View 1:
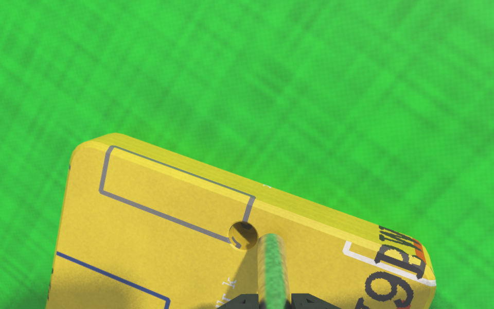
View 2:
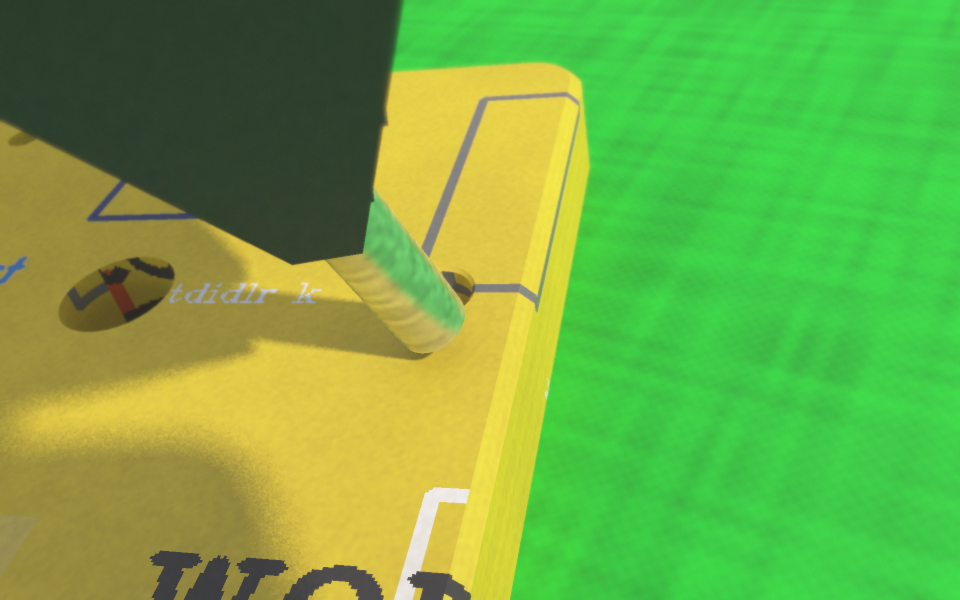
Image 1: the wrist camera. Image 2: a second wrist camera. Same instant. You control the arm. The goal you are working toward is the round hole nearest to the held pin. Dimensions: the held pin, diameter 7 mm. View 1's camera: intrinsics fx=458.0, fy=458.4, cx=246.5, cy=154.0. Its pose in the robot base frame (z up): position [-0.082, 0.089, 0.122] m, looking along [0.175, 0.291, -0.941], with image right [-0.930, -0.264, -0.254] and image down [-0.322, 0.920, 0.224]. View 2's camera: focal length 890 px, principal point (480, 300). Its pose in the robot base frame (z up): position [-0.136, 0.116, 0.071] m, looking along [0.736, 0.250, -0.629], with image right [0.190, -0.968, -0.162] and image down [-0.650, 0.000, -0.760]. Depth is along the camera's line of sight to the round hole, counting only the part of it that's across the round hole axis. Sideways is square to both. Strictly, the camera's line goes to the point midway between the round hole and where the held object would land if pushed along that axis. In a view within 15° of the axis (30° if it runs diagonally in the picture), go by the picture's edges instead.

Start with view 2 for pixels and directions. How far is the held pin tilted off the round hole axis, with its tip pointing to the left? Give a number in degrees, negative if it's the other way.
-16
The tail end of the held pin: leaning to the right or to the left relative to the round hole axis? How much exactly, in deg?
left, 16°
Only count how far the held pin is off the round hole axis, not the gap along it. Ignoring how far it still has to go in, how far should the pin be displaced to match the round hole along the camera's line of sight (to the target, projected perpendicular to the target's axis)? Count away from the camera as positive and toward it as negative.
+8.0 mm
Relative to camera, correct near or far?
Far
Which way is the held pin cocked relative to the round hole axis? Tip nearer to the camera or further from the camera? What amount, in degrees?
further, 13°
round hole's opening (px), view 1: (242, 236)
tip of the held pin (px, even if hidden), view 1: (270, 242)
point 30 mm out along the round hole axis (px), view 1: (203, 295)
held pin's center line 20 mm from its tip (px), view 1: (274, 302)
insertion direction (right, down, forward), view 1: [0.25, -0.22, 0.94]
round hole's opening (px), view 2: (433, 291)
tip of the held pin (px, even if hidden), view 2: (434, 325)
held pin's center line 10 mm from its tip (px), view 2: (386, 268)
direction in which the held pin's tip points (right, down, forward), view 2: [0.38, 0.52, 0.77]
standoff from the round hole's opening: 2.2 mm
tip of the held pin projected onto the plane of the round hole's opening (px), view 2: (439, 342)
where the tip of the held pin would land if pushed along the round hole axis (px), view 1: (272, 238)
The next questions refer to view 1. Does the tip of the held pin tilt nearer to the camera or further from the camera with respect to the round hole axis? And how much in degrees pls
nearer, 7°
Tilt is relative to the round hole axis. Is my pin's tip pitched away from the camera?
No.
